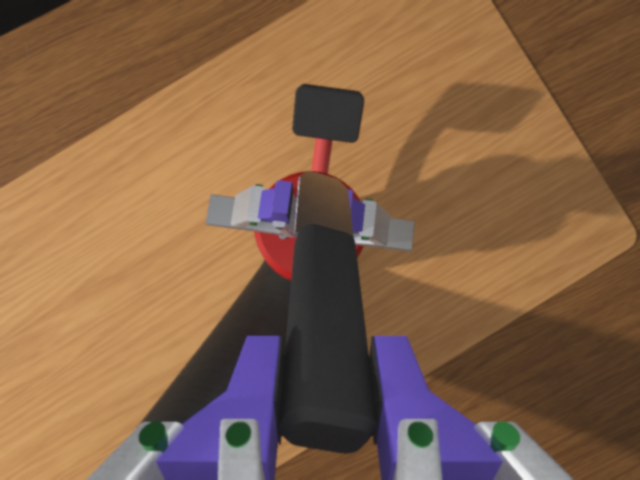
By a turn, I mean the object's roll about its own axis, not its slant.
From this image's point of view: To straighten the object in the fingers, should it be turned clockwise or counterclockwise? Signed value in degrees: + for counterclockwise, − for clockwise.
19
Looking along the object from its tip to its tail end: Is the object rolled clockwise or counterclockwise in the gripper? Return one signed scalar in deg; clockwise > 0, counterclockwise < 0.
-19
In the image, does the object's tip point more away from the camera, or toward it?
away
